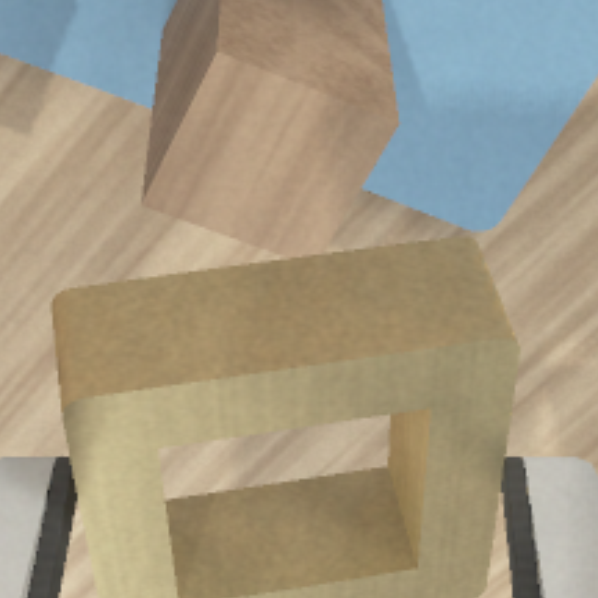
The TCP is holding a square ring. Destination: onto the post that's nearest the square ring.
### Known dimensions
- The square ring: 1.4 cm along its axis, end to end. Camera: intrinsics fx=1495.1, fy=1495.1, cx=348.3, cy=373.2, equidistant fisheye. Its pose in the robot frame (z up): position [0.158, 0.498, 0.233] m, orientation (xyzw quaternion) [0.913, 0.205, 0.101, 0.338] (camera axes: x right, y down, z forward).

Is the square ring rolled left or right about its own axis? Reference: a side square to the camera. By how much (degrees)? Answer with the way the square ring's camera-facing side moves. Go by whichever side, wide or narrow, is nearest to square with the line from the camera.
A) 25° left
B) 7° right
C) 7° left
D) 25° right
B
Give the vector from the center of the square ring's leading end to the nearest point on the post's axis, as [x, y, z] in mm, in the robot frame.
[-0.7, 0.6, 0.0]
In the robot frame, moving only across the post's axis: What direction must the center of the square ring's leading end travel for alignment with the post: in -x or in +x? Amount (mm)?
-x, 1 mm
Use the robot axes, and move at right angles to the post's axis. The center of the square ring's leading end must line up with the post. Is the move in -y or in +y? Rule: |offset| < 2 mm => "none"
none
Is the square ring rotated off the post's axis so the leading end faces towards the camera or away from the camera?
Towards
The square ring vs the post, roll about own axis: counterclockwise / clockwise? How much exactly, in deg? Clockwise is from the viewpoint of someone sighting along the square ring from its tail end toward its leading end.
Counterclockwise, 26°
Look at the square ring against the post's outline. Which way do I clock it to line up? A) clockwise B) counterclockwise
A
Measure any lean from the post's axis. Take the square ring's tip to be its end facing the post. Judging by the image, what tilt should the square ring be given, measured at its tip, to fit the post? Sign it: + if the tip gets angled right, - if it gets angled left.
9°
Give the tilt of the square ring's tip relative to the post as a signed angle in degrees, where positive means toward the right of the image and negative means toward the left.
-9°
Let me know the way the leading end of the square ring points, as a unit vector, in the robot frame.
[-0.19, 0.02, -0.98]
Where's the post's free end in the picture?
(267, 164)
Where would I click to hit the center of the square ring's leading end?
(272, 406)
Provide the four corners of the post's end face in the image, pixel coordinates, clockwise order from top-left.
(217, 51), (399, 124), (314, 267), (141, 205)
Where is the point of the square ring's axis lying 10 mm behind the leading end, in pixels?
(290, 484)
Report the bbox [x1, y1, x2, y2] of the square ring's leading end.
[48, 231, 480, 554]
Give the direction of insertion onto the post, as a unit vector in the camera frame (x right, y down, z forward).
[-0.05, -0.66, 0.75]
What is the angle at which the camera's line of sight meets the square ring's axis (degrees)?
49°
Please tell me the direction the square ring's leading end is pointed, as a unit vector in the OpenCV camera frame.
[-0.20, -0.72, 0.67]
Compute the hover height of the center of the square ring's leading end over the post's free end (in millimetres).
42 mm
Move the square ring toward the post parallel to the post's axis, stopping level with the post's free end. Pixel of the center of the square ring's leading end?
(270, 170)
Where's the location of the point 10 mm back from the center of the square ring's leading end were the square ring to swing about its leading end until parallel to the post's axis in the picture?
(273, 478)
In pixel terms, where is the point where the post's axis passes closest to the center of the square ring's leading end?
(269, 400)
